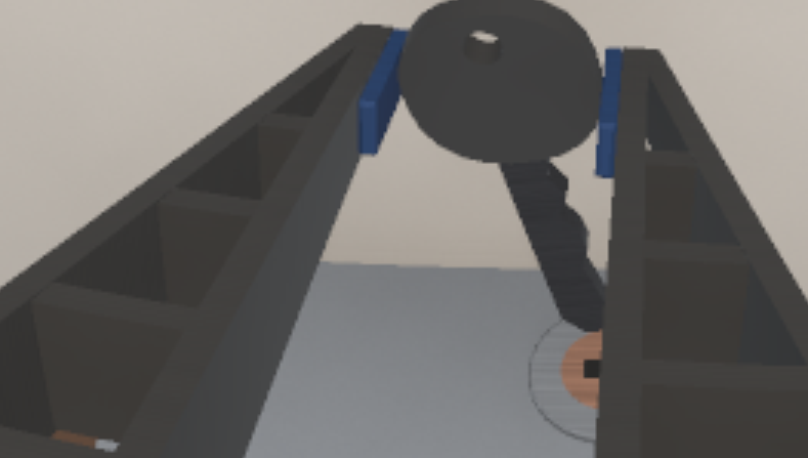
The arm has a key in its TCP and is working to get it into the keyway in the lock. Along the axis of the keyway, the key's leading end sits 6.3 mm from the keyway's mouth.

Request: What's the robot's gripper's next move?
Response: Swing the key's tail end 10° right and 3° towards the camera, pivoting on its leading end. Move the key 1.5 mm right and 2.5 mm towards the camera. Then guide it straight in.
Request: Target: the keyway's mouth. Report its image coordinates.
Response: [611, 368]
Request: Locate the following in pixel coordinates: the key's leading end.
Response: [593, 323]
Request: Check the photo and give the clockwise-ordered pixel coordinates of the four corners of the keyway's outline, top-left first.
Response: [584, 359], [638, 359], [638, 378], [583, 378]
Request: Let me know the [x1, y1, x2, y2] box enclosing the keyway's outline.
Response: [583, 359, 638, 378]
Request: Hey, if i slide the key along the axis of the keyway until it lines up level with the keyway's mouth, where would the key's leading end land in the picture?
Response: [597, 353]
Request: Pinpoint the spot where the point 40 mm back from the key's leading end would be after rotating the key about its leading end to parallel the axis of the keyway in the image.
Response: [568, 81]
